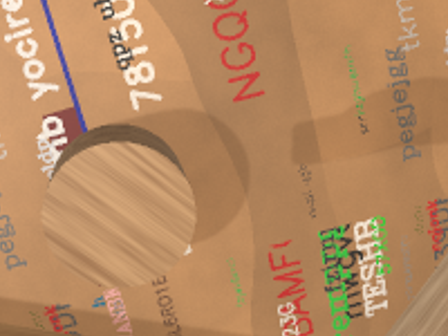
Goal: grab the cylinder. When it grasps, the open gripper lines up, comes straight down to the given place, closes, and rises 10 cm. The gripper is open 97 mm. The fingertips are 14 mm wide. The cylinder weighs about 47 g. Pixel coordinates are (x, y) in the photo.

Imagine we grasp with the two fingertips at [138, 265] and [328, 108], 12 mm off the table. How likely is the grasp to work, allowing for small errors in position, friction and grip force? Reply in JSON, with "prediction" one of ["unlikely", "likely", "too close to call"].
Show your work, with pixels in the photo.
Way in: a finger hits the cylinder at [122, 287].
Answer: {"prediction": "unlikely"}
